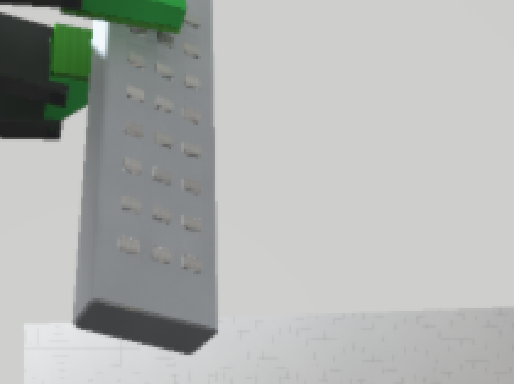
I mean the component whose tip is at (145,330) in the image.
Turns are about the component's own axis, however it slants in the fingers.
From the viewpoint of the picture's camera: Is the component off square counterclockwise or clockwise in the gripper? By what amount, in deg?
12° clockwise
